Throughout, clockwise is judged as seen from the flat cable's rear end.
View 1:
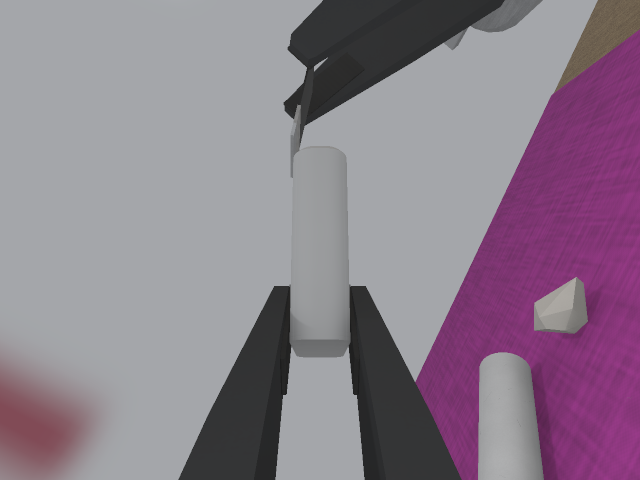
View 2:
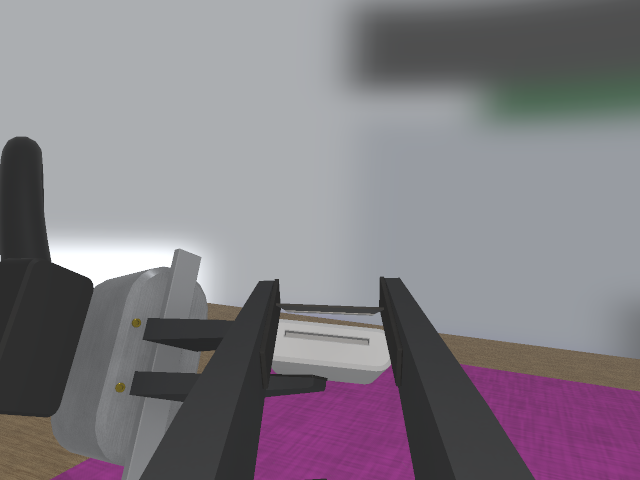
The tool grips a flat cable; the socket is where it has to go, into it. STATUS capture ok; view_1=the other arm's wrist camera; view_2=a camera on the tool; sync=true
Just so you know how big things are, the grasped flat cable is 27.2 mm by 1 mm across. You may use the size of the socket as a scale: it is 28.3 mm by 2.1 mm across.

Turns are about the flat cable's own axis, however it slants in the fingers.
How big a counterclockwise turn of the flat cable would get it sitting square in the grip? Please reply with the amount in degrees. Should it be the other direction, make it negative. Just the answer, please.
+3.5
